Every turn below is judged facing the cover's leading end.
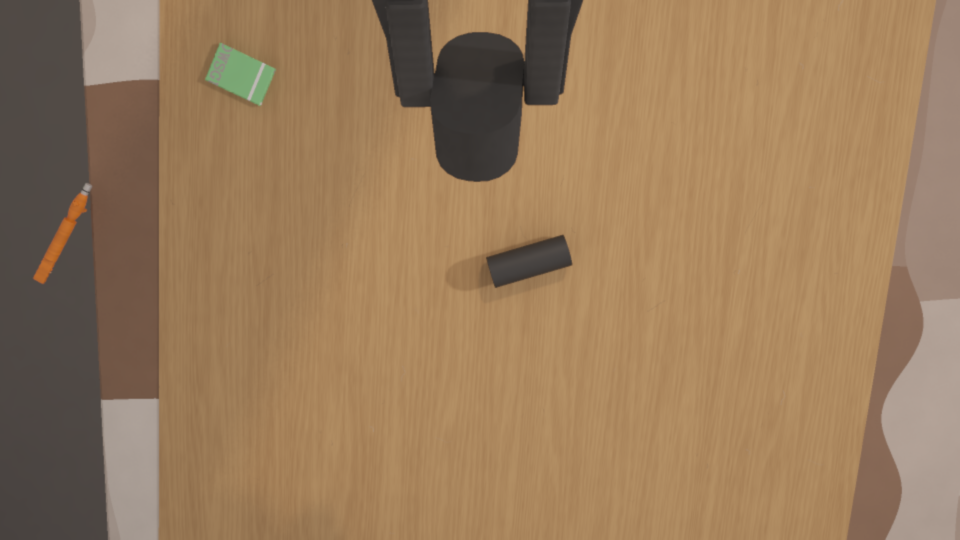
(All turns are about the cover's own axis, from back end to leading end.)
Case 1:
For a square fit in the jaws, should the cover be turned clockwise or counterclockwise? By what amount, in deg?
7° clockwise
